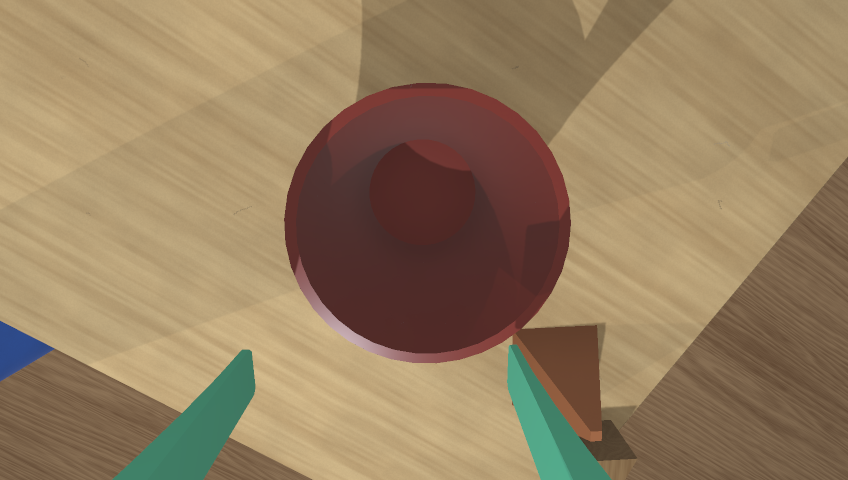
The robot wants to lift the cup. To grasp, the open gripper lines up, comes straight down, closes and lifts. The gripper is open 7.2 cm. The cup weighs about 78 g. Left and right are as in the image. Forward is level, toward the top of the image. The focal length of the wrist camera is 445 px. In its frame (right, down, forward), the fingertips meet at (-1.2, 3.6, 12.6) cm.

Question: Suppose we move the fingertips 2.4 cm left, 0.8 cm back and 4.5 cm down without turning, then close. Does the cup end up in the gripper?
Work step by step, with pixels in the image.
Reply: Open fingertips: (232, 329) and (420, 326)
Their height above the table: 6.9 cm
Way in: a finger hits the cup at (426, 351).
Answer: No.
